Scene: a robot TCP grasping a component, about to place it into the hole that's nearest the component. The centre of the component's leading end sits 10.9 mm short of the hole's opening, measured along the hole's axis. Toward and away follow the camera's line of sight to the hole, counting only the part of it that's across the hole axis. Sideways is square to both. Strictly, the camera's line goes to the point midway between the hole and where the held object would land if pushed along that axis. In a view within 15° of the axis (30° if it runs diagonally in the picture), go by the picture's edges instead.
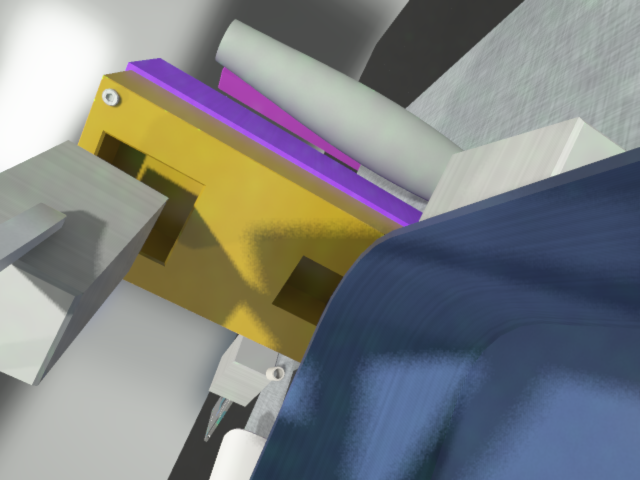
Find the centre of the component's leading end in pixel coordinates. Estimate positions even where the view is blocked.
(102, 209)

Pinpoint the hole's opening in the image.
(136, 203)

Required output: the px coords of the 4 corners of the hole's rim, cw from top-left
(104, 133), (203, 186), (163, 264), (71, 219)

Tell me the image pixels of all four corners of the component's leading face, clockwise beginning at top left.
(72, 143), (165, 197), (128, 266), (41, 220)

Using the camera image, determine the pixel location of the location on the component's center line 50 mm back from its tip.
(16, 281)

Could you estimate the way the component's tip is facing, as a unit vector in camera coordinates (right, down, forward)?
[0.04, -0.46, 0.89]

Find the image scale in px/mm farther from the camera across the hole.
2.2

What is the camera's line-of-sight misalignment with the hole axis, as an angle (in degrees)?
30°

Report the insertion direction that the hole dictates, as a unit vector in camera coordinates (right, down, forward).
[0.01, -0.42, 0.91]

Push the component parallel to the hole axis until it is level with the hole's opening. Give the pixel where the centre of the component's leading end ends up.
(114, 199)

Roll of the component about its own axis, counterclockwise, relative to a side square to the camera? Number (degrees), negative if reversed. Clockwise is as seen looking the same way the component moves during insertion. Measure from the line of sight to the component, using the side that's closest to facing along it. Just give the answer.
19

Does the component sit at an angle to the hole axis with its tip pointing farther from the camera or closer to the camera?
Closer

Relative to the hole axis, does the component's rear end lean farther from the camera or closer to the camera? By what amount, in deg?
Farther, 3°

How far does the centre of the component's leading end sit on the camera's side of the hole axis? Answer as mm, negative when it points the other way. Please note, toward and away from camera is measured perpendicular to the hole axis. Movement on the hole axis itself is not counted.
-6

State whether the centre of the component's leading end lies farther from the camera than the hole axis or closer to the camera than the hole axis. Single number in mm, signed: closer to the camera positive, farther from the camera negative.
-6

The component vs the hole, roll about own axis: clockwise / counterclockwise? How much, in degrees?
Clockwise, 3°

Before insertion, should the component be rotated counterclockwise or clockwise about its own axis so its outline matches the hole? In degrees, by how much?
Counterclockwise, 3°
